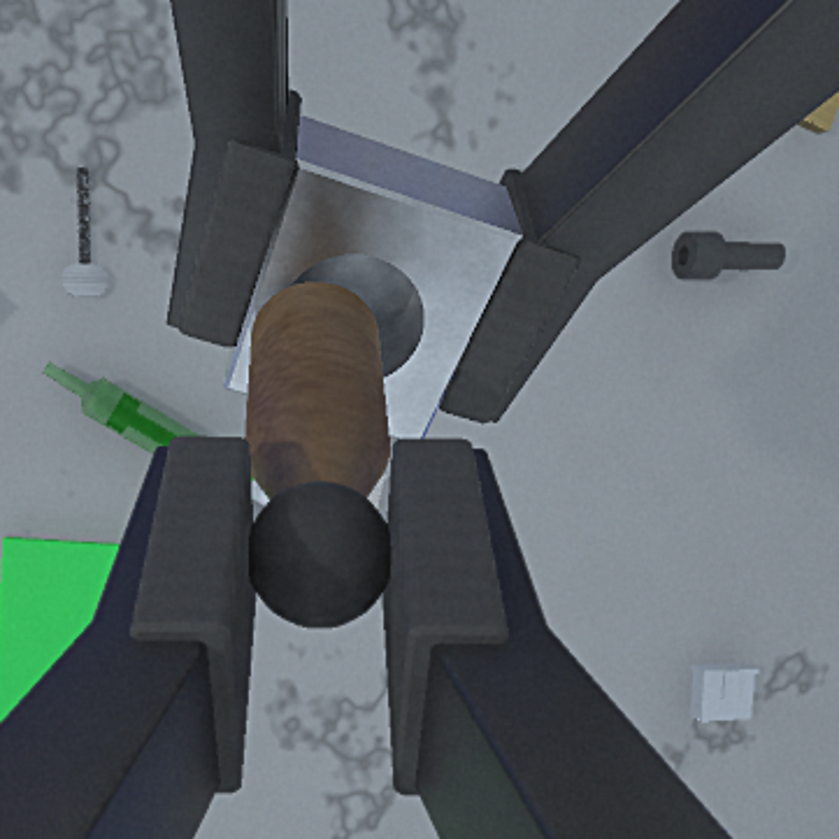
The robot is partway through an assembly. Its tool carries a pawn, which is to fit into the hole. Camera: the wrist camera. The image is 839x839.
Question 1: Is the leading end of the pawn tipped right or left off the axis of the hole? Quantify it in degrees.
left, 1°
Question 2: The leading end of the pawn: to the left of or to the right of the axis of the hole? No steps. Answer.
left
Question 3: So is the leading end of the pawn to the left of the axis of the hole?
yes
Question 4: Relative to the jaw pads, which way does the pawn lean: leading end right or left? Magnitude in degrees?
left, 1°
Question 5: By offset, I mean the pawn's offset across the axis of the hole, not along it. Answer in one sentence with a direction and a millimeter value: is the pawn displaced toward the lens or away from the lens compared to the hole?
It is displaced 2 mm away from the lens.
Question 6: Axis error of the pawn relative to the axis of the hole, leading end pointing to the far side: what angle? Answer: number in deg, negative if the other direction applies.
-3
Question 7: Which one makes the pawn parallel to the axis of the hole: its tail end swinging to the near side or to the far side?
near side
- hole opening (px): [352, 323]
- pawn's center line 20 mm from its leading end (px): [317, 435]
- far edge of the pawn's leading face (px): [316, 387]
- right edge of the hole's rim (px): [424, 321]
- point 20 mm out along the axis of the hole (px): [355, 411]
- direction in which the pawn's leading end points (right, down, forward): [-0.01, -0.69, 0.72]
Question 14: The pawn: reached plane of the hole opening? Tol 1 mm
yes
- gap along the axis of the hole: 1 mm
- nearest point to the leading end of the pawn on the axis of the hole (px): [352, 325]
